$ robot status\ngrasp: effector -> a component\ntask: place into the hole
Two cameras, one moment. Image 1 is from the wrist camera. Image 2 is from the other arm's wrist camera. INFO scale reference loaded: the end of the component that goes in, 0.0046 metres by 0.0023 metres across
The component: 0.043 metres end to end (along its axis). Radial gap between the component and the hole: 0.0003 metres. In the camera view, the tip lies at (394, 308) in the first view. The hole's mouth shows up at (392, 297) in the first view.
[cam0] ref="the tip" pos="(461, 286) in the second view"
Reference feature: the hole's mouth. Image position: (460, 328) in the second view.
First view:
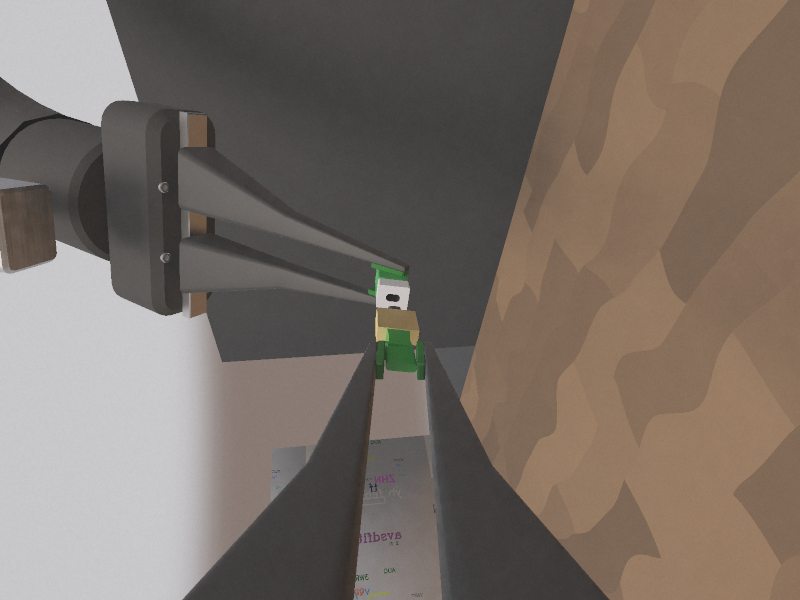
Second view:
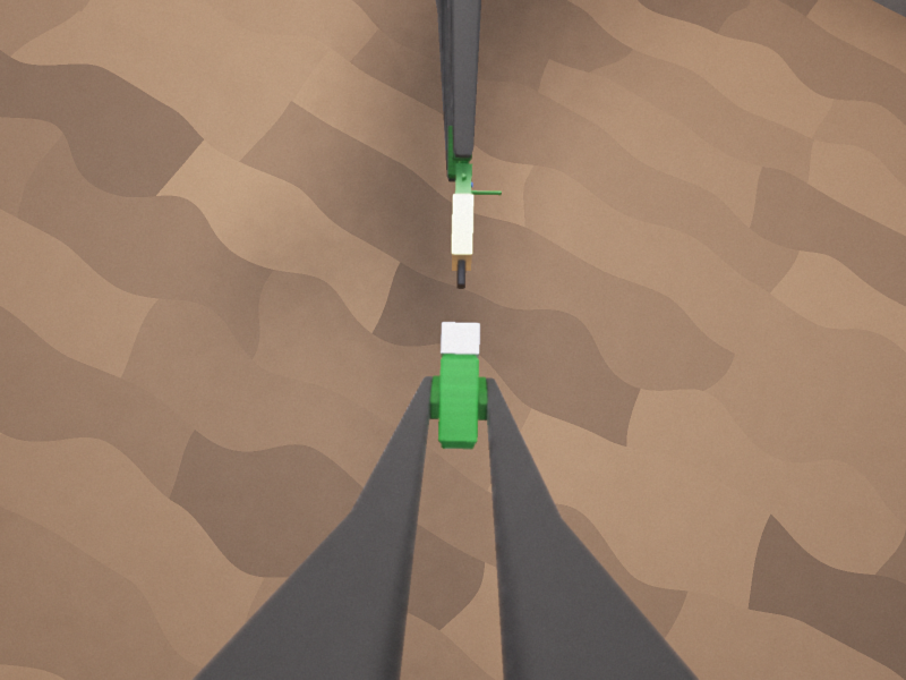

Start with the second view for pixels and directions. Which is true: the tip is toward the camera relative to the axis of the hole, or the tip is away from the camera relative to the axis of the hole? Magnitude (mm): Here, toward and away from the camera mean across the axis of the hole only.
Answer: 0.0 mm
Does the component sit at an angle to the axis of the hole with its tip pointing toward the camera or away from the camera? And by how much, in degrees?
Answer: 0 deg
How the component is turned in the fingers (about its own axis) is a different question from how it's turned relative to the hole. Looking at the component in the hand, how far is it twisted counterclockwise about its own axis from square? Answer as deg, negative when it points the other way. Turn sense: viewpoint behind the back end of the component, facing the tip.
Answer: -7
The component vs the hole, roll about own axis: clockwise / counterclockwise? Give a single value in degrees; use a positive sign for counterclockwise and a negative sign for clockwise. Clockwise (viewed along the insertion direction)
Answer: 0
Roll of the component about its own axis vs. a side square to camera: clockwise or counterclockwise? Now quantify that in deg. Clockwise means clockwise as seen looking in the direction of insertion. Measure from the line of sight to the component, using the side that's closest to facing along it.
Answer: Hard to tell from this view: somewhere between 12 deg clockwise and 18 deg counterclockwise. A closer look or another angle would help.
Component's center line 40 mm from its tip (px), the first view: (400, 362)
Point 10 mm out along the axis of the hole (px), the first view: (394, 308)
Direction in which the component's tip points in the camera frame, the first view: [-0.06, -0.36, 0.93]
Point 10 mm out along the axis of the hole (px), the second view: (461, 290)
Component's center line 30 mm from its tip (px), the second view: (463, 180)
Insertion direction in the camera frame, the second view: [-0.03, 0.98, -0.21]
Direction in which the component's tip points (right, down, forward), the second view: [-0.03, 0.98, -0.21]
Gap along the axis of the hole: 11.1 mm
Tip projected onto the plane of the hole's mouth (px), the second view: (459, 328)
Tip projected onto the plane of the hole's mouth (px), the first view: (392, 297)
